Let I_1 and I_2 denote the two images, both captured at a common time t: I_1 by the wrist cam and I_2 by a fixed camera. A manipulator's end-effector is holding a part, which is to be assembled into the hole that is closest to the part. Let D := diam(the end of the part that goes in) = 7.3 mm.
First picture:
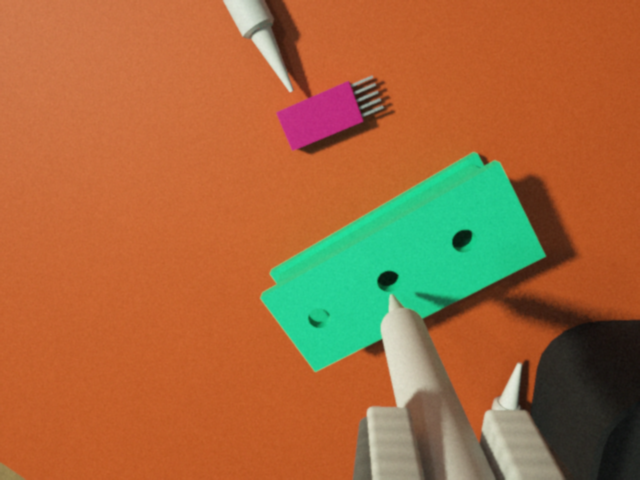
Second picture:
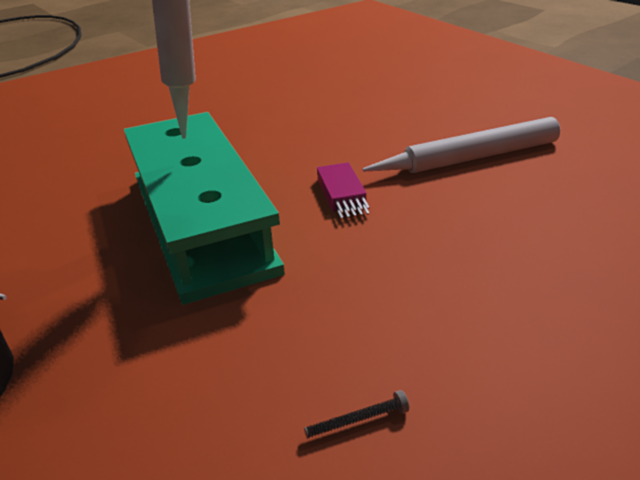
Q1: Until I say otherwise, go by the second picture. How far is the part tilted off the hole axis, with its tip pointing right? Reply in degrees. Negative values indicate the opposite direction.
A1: -5
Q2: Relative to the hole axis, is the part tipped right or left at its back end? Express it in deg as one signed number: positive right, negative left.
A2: 5
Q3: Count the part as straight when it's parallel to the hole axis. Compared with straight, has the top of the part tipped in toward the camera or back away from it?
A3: It has tipped 2 degrees in toward the camera.
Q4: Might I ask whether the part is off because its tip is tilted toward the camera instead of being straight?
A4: No
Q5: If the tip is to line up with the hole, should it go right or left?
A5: Right
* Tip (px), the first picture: (392, 296)
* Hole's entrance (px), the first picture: (388, 281)
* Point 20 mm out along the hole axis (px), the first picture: (397, 311)
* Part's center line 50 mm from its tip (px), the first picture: (425, 397)
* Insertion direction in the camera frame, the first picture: [0.04, -0.33, 0.94]
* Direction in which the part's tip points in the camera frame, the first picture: [0.05, -0.25, 0.97]
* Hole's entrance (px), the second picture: (190, 161)
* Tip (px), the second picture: (184, 137)
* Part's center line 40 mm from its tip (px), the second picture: (172, 22)
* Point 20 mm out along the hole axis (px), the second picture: (180, 109)
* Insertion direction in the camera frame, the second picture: [0.04, 0.81, 0.58]
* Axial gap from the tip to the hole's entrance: 9.3 mm
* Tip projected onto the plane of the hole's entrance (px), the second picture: (188, 161)
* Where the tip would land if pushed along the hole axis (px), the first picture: (388, 283)
